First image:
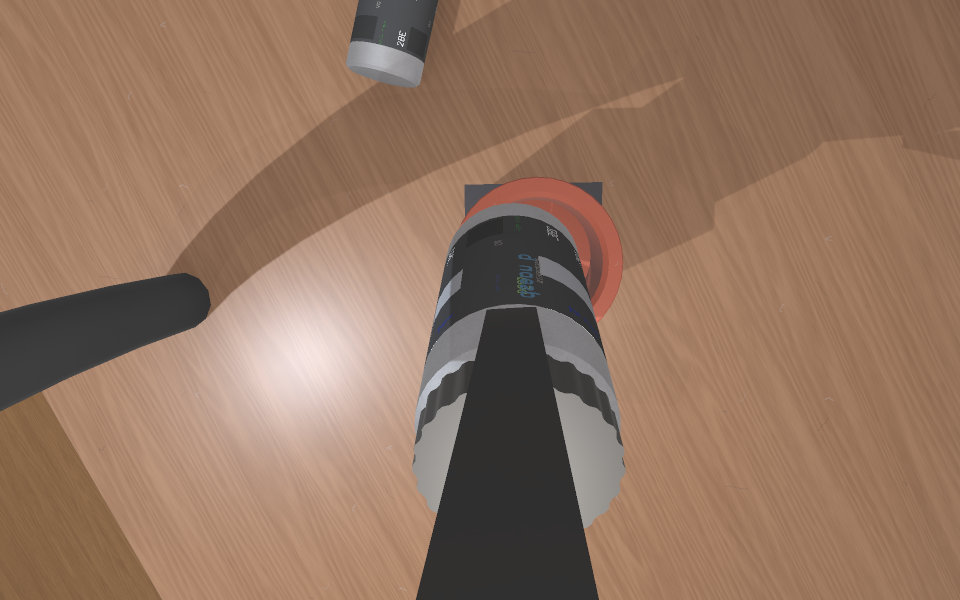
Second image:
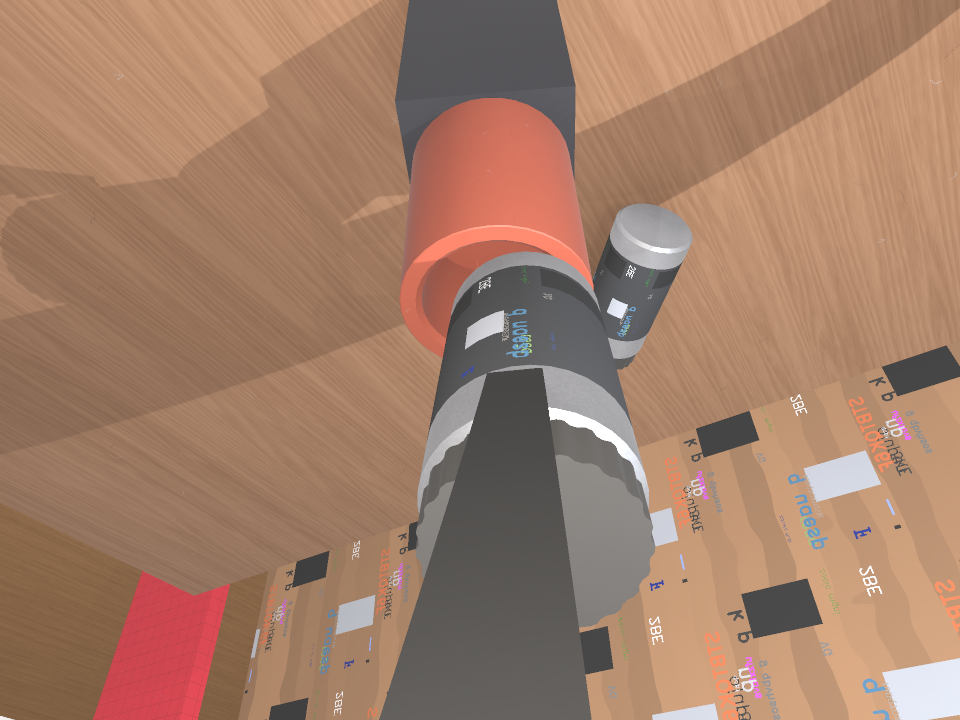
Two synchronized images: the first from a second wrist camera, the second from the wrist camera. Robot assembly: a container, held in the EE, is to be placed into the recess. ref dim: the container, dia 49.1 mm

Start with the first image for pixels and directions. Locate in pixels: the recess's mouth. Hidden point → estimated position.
[536, 263]
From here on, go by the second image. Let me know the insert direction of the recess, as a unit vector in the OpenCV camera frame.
[-0.01, -0.73, 0.68]
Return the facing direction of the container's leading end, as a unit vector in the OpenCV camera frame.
[0.04, -0.45, 0.89]
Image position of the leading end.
[525, 320]
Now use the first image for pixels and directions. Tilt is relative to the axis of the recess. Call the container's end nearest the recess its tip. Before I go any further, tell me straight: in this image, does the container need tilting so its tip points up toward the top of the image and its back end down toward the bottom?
No
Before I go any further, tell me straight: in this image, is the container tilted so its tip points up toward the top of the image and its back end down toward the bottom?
Yes
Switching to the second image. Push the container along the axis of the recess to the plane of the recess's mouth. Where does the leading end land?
[523, 304]
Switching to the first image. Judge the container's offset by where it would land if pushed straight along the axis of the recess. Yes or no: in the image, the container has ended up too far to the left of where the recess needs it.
Yes
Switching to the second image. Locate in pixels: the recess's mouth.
[496, 304]
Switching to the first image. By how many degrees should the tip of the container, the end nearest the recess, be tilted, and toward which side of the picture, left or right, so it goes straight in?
2° to the right
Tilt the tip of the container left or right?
Right
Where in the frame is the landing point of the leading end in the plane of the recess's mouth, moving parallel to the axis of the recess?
[512, 262]
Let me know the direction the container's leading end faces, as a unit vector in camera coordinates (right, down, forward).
[0.04, -0.45, 0.89]
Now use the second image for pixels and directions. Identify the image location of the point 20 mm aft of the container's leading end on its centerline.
[526, 346]
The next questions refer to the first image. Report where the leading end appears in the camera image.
[512, 264]
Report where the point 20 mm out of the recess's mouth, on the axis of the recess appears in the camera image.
[537, 267]
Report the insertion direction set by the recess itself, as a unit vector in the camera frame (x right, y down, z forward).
[0.07, -0.12, 0.99]
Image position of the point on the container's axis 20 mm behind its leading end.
[512, 287]
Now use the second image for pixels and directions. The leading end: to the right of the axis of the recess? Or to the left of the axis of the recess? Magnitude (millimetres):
9.2 mm right
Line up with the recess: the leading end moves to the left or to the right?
left
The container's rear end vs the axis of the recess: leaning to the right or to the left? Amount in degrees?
2° left
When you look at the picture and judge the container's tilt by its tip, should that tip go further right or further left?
The tip should go further left.
